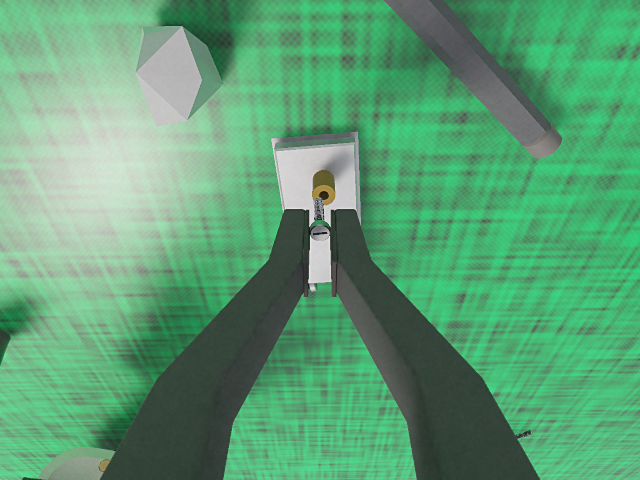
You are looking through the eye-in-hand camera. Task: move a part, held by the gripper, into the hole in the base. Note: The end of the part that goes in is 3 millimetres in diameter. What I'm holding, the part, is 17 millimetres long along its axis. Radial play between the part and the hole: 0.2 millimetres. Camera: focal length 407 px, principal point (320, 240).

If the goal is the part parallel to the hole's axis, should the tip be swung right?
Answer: yes
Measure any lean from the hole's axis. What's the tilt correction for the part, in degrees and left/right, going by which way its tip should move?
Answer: 2° right
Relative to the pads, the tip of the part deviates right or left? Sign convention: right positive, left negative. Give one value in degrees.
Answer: -2
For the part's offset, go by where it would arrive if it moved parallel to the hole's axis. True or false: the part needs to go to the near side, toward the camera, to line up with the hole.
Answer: False
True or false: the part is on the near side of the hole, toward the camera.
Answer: True
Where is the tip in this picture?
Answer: (318, 201)
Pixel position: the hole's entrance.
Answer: (323, 195)
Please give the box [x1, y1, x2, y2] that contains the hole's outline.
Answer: [318, 191, 328, 200]
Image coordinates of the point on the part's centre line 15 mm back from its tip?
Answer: (319, 229)
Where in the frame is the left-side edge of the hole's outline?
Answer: (318, 195)
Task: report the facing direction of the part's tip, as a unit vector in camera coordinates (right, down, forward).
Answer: [-0.03, -0.60, 0.80]
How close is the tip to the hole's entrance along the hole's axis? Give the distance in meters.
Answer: 0.0094 m
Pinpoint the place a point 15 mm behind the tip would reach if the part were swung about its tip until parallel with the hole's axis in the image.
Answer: (318, 228)
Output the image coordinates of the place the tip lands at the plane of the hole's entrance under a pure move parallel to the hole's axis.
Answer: (318, 186)
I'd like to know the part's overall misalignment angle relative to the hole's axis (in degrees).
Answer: 2 degrees
